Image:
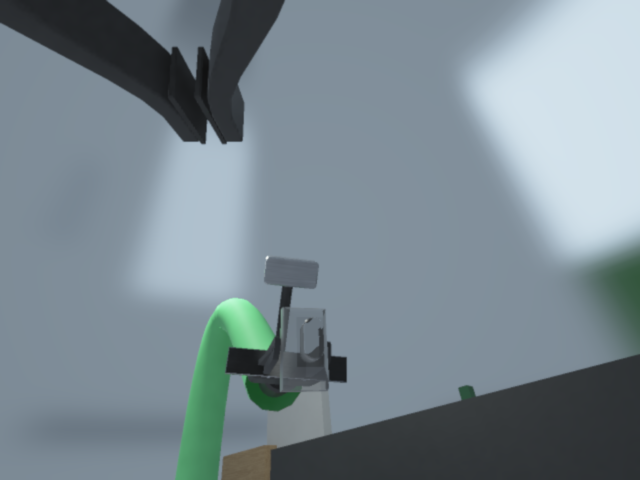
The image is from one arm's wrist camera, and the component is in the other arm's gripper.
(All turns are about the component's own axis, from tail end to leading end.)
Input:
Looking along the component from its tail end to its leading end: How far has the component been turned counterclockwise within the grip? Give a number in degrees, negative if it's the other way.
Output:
-5
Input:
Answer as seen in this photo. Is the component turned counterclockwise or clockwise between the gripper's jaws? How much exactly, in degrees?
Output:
5° counterclockwise
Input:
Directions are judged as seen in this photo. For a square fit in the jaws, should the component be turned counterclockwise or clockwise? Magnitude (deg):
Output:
5° clockwise
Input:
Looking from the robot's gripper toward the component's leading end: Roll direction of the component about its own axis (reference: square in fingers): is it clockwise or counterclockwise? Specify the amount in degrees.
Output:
5° clockwise
